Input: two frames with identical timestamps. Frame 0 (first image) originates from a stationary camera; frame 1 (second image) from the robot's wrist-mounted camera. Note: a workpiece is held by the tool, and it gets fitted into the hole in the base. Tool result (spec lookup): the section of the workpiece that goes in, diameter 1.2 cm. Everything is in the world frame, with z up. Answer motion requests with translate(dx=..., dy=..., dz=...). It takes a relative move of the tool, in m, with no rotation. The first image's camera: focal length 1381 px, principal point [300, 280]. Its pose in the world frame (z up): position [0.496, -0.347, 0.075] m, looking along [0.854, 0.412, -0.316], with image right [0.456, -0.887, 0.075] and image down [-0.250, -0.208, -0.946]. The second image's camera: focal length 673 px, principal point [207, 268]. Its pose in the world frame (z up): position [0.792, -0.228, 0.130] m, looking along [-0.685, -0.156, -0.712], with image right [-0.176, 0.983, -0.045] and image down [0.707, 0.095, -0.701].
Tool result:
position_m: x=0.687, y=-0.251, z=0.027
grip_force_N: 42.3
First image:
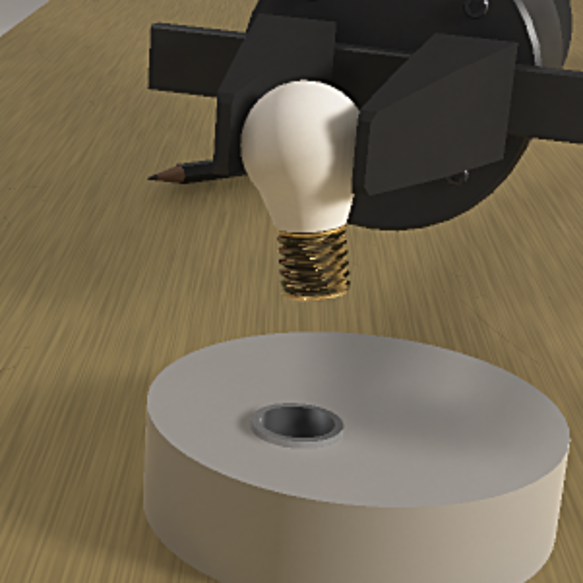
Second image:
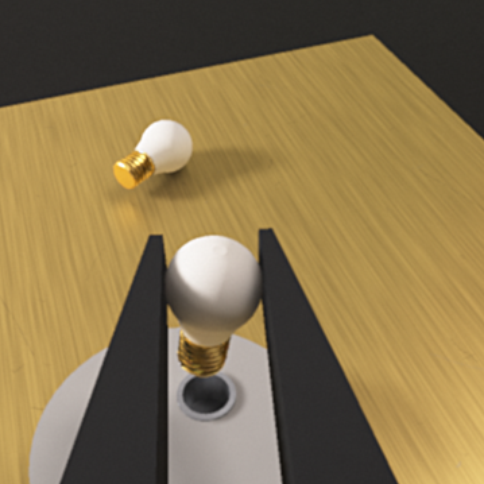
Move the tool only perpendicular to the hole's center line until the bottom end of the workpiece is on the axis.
translate(dx=-0.005, dy=-0.001, dz=0.000)
